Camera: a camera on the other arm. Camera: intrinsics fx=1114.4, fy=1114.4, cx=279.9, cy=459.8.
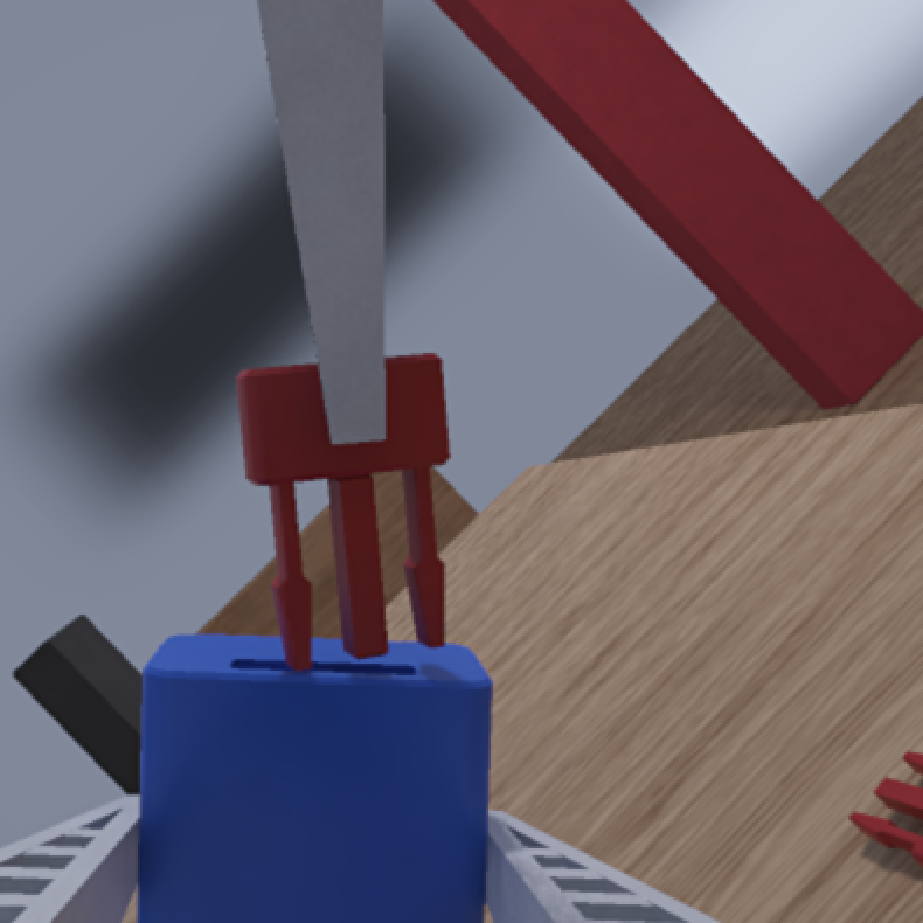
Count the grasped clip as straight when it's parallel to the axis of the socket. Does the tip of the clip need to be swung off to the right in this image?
No.

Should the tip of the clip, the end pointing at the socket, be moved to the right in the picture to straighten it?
No

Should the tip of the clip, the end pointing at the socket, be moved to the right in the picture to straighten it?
No

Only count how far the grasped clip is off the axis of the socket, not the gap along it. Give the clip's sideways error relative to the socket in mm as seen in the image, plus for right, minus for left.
+6.1 mm

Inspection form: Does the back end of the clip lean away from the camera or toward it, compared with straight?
The back end leans 2° toward the camera.

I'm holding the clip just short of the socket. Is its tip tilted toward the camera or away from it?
Away from the camera.
